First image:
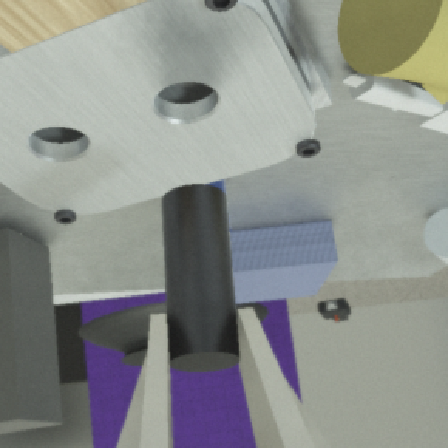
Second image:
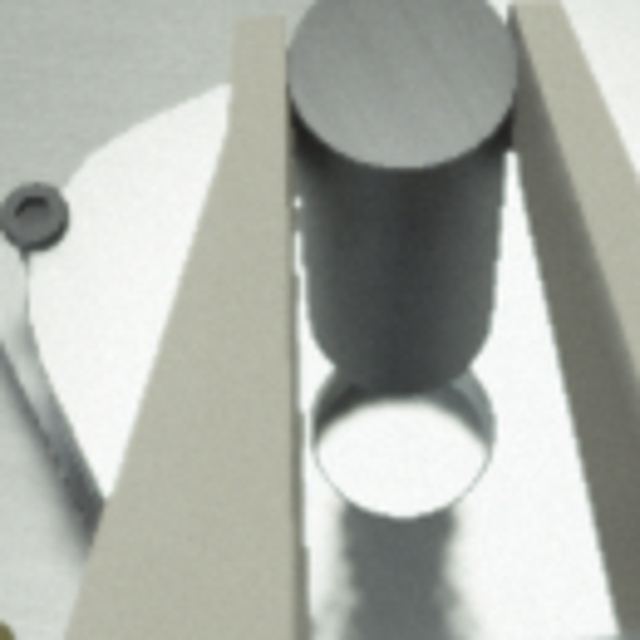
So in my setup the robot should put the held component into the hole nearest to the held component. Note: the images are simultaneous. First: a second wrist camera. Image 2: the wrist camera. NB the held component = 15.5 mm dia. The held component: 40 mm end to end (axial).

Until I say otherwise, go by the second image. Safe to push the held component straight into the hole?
Yes. It's lined up and straight, so slide it straight in.
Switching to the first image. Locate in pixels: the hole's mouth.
(186, 103)
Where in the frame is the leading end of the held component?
(193, 200)
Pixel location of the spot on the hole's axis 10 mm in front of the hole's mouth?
(189, 138)
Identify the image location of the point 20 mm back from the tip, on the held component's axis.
(199, 278)
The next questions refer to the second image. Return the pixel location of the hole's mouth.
(401, 427)
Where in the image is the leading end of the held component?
(400, 305)
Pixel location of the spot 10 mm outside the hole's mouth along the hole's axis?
(401, 385)
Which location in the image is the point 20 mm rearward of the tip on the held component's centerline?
(401, 195)
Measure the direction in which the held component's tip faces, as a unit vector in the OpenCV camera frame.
[0.03, 0.52, 0.86]
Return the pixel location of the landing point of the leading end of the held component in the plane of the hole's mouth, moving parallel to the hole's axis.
(401, 427)
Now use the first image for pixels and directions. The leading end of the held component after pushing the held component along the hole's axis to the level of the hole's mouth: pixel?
(186, 103)
